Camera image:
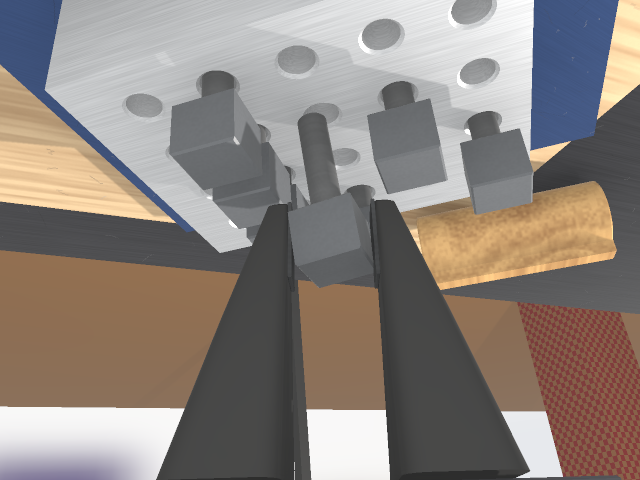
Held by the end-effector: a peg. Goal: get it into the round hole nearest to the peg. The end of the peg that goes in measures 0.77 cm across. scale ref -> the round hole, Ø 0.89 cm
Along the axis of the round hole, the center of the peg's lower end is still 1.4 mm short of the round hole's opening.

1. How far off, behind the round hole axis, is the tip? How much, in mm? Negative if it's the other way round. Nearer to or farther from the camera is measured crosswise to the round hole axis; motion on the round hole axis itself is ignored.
+0.3

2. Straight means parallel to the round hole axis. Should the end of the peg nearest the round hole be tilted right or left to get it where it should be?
right
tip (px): (311, 122)
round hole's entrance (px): (322, 116)
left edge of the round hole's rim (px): (305, 118)
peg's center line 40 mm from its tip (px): (336, 256)
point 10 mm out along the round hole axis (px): (325, 146)
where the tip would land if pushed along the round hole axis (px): (311, 118)
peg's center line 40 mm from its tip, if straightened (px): (324, 257)
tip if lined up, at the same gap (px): (323, 120)
